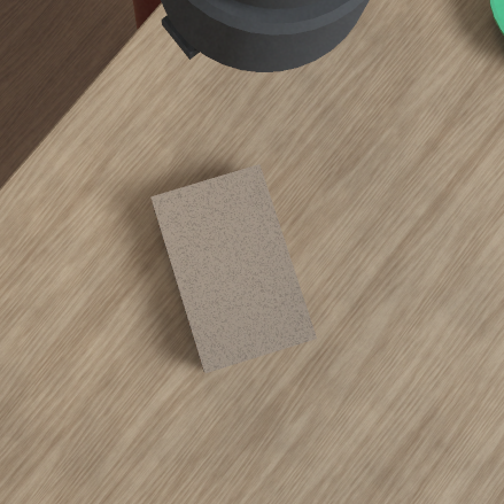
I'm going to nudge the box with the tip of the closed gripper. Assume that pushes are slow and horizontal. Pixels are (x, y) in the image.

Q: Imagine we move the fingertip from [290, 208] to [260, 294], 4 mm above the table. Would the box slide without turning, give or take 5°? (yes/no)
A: no
